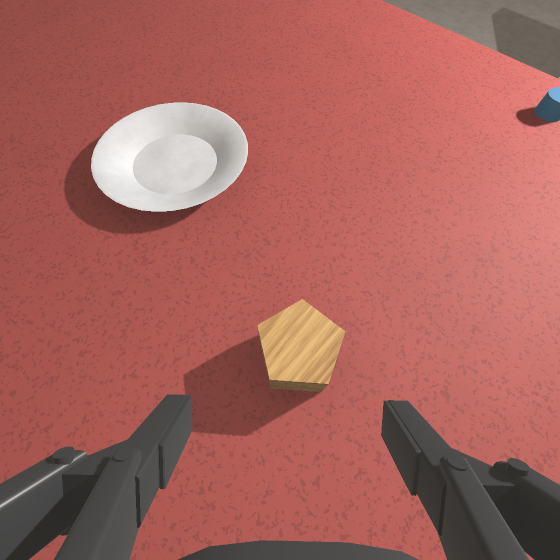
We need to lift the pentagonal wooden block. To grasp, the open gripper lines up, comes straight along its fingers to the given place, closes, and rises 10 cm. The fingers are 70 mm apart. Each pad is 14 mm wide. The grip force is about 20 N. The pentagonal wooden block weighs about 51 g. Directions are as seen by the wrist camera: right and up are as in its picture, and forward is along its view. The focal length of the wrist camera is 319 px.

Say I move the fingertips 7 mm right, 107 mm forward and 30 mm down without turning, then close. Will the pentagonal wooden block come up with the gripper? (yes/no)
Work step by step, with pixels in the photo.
Open fingertips: (243, 391) and (343, 394)
Their height above the table: 9 mm
Way in: clear.
The fingers overlap it by 6 mm from their tips.
They meet a corner or a slope.
That's too steep for friction to hold.
Answer: no

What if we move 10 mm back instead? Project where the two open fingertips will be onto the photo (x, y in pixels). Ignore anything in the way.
(183, 425) and (391, 431)

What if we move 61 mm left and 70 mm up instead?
(25, 223) and (215, 228)
